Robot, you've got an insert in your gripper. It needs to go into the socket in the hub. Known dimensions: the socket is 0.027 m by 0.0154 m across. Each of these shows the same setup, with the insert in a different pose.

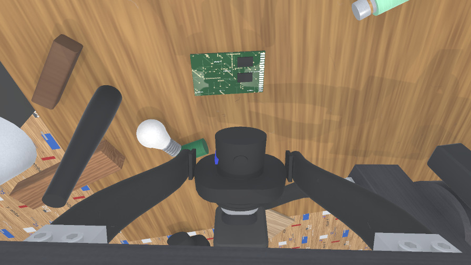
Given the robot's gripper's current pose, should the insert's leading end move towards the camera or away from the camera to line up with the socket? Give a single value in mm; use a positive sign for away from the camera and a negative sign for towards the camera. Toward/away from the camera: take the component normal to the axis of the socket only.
-0.1
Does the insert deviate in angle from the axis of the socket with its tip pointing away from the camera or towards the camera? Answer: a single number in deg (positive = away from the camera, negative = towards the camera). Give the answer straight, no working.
0
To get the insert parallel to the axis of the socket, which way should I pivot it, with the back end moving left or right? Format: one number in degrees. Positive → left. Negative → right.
0
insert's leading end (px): (239, 206)
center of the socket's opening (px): (239, 216)
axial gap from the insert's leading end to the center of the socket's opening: 11.0 mm

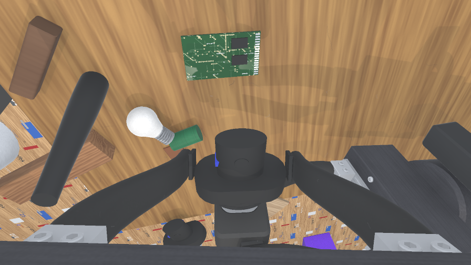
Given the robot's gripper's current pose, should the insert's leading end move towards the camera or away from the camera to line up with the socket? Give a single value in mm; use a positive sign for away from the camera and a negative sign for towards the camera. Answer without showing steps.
0.0
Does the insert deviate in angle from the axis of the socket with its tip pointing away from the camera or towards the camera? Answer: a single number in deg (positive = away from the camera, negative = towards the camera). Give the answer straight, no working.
0
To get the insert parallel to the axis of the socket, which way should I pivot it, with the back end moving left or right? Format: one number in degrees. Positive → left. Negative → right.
0
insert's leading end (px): (239, 203)
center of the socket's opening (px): (239, 203)
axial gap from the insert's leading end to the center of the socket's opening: 0.2 mm
